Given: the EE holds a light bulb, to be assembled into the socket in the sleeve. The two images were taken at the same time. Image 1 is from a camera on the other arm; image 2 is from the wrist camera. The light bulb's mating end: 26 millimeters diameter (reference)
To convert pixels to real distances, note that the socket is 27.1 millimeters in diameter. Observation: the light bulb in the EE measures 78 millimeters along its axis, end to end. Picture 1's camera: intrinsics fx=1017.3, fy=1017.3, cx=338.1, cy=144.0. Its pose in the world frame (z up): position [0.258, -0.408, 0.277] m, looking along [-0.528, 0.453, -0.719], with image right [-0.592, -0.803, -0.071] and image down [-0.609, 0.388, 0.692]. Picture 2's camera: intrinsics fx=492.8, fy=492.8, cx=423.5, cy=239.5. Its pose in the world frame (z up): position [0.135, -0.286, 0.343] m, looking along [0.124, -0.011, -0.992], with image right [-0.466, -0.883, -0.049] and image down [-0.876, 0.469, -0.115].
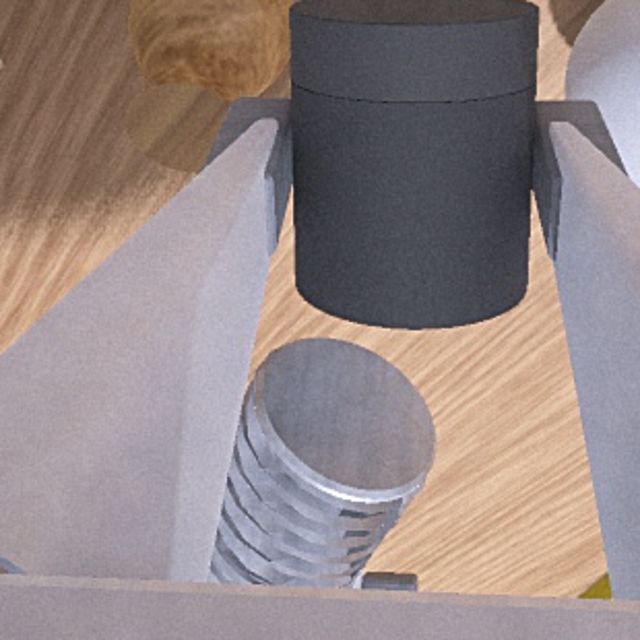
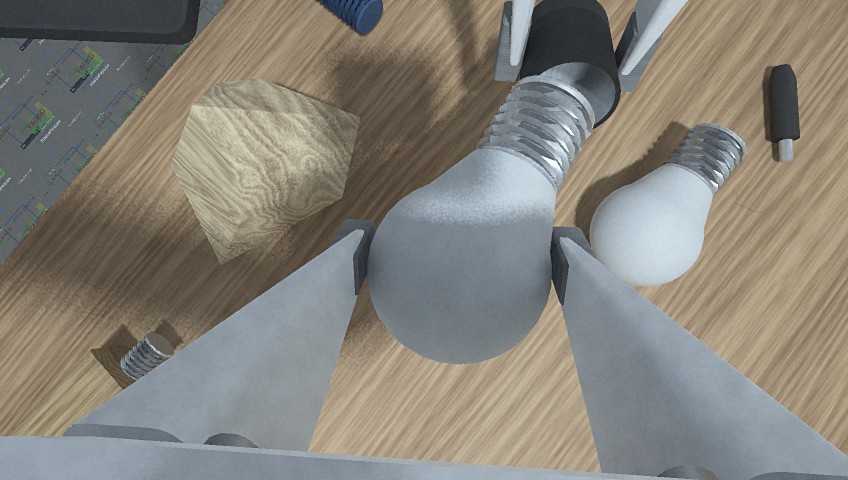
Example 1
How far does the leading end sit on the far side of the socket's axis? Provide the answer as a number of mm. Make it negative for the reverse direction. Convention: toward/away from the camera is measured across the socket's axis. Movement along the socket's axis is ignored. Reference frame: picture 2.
-10
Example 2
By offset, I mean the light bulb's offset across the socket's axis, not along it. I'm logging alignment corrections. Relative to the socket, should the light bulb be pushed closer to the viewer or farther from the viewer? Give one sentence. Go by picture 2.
It should be pushed farther from the viewer.
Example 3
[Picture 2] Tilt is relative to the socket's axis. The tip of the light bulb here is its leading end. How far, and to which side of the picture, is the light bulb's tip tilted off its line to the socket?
28° to the right
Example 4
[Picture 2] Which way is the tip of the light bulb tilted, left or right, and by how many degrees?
Right, 28 degrees
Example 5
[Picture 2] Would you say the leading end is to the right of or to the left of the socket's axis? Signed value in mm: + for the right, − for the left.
-5
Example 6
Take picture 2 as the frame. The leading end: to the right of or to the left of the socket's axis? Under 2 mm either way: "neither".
Left
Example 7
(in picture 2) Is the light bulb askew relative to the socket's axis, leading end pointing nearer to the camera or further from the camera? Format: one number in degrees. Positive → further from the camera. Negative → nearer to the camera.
-10
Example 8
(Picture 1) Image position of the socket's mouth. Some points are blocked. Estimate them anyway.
(410,279)
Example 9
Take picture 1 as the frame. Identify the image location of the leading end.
(350,409)
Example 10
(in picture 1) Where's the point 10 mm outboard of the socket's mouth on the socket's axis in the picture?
(409,349)
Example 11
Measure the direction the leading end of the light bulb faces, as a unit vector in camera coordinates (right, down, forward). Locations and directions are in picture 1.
[0.38, -0.76, -0.52]
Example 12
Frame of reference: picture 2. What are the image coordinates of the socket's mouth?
(569,100)
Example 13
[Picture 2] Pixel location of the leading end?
(553,106)
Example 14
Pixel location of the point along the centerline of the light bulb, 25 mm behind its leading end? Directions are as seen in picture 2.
(512,177)
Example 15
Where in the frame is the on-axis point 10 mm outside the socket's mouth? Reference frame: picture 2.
(570,121)
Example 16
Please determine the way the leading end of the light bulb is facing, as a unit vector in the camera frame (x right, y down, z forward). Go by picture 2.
[0.50, -0.83, 0.25]
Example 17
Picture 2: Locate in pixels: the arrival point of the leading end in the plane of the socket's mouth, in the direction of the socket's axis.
(551,75)
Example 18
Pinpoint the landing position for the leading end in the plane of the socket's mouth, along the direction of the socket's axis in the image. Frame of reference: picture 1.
(349,304)
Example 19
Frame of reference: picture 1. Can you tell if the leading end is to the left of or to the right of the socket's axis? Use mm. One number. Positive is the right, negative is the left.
-8
